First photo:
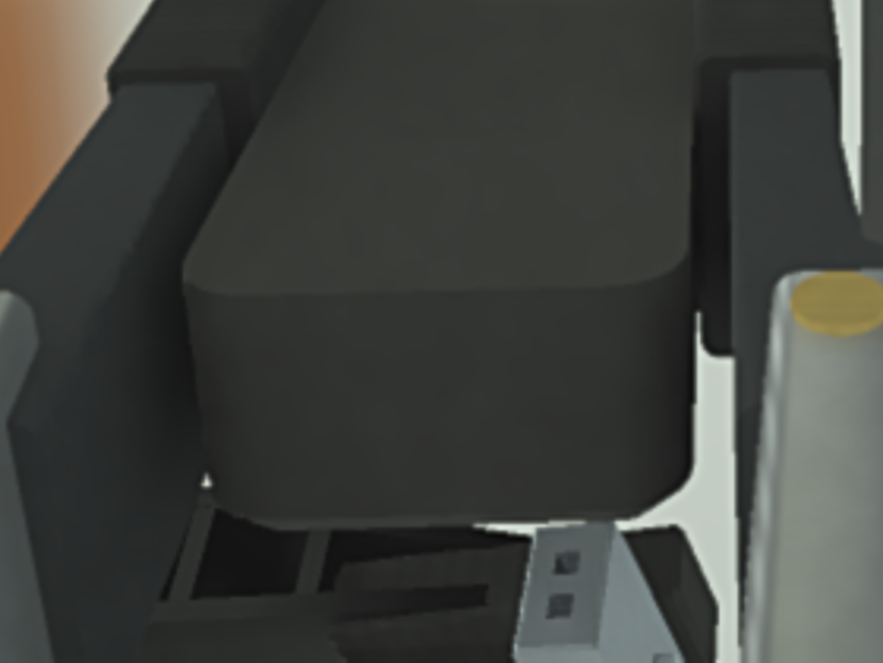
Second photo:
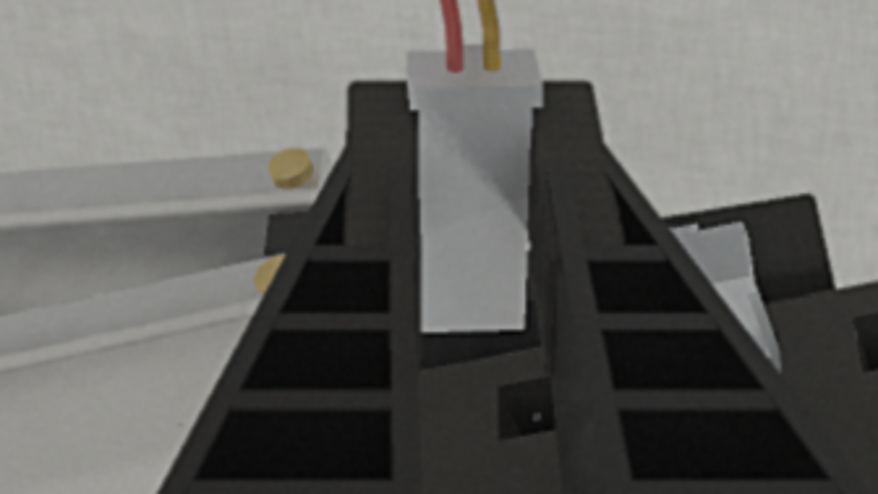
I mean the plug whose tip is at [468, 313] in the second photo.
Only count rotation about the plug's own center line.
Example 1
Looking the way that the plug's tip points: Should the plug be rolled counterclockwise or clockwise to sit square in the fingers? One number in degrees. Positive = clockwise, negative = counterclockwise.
2
